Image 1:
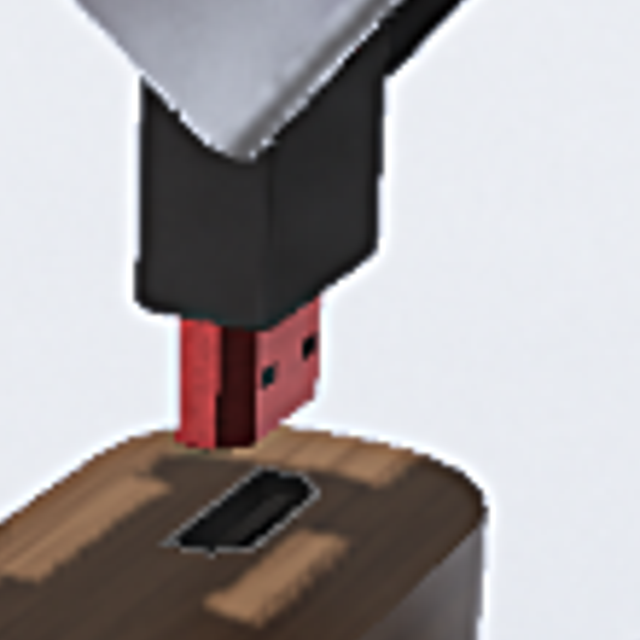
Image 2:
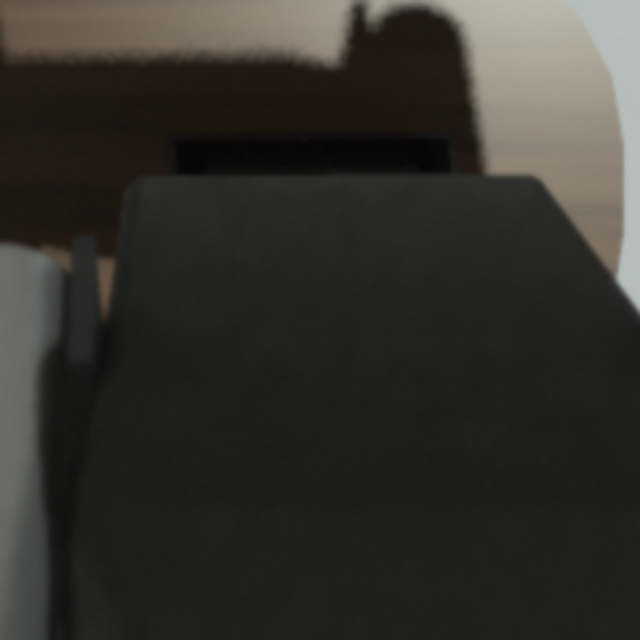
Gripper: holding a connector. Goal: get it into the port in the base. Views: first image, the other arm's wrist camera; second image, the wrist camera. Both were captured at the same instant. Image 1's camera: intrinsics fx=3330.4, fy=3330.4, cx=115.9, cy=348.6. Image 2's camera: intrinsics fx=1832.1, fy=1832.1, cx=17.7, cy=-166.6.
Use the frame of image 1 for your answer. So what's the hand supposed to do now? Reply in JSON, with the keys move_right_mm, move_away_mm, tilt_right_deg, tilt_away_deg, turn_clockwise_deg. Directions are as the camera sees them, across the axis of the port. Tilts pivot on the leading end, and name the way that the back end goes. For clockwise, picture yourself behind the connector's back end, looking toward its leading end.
{"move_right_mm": -0.1, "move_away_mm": 0.0, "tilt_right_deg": 0, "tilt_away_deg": 0, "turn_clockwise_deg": 0}
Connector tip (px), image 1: (254, 417)
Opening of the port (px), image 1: (250, 512)
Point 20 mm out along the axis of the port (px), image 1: (261, 216)
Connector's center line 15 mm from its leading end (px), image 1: (262, 191)
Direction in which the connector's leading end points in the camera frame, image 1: [-0.02, 0.94, 0.34]
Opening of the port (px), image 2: (312, 184)
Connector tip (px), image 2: (320, 219)
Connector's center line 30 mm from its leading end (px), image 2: (382, 467)
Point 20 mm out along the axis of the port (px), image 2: (343, 304)
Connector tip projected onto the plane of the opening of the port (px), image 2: (311, 185)
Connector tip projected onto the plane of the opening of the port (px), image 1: (251, 513)
